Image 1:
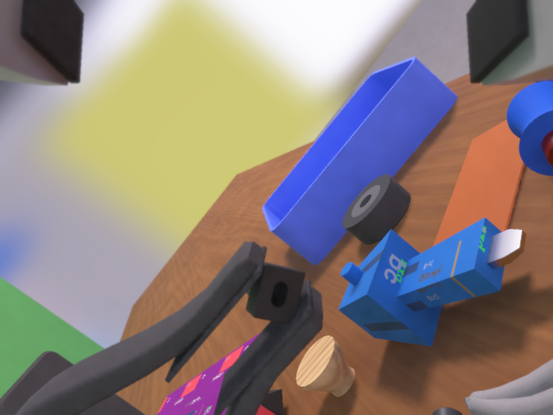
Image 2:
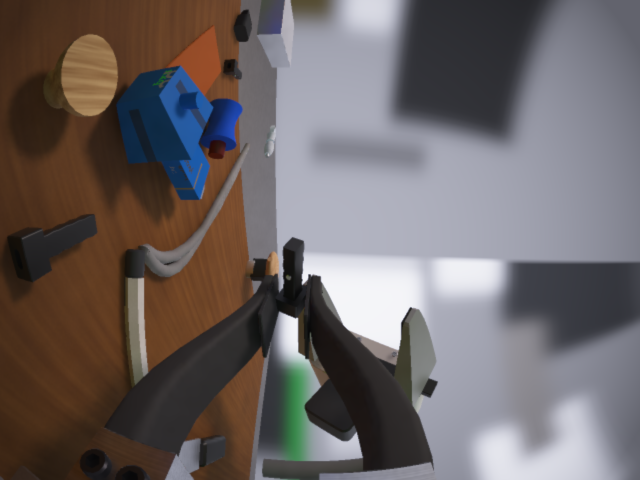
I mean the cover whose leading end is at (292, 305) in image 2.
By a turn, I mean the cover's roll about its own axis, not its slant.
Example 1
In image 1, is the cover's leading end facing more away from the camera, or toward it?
Toward
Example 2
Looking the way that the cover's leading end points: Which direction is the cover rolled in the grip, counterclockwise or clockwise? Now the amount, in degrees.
24° clockwise
